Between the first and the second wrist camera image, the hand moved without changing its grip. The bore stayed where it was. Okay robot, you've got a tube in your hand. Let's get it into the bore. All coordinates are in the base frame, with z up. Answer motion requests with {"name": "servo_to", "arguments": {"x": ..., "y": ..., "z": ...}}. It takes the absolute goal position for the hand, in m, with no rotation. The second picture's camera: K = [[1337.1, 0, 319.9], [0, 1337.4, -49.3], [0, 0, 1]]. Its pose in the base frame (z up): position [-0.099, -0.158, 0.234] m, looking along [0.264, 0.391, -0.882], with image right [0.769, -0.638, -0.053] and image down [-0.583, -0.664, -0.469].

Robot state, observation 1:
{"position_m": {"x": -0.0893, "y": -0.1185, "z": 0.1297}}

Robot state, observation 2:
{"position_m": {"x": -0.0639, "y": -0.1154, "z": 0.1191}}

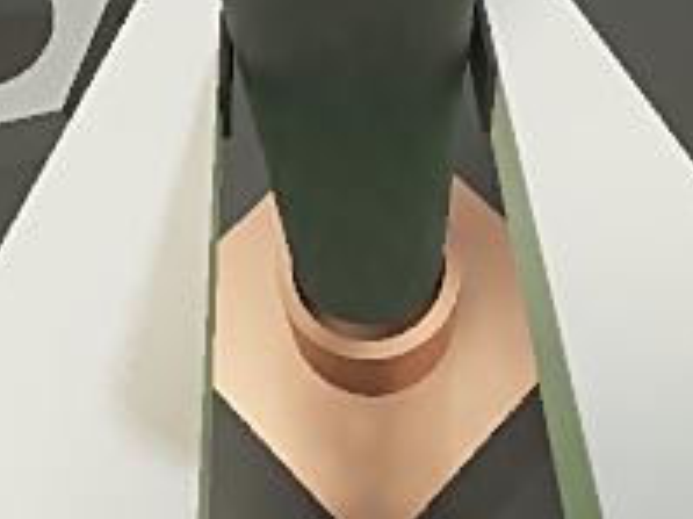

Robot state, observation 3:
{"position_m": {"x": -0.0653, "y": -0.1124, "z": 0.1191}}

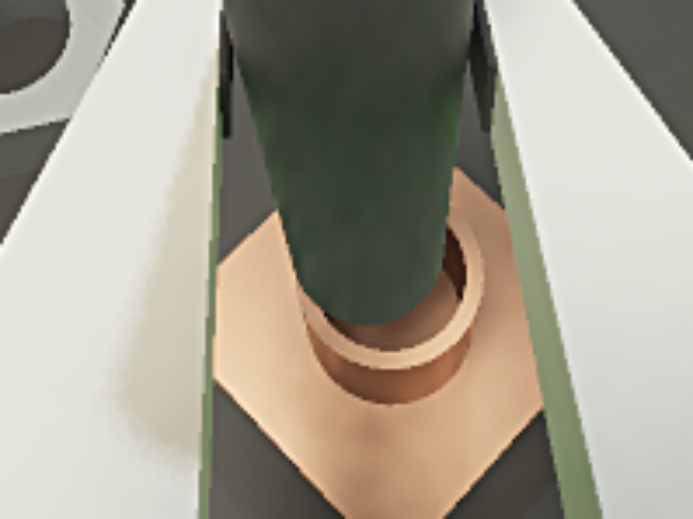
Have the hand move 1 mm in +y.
{"name": "servo_to", "arguments": {"x": -0.0653, "y": -0.1114, "z": 0.1191}}
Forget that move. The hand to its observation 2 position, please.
{"name": "servo_to", "arguments": {"x": -0.0639, "y": -0.1154, "z": 0.1191}}
